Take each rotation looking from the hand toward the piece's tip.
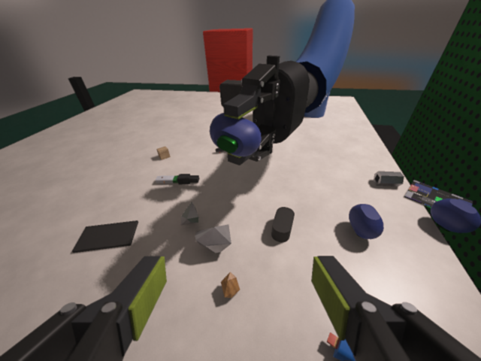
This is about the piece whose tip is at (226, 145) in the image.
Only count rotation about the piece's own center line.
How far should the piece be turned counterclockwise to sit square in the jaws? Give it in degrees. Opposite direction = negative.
-20
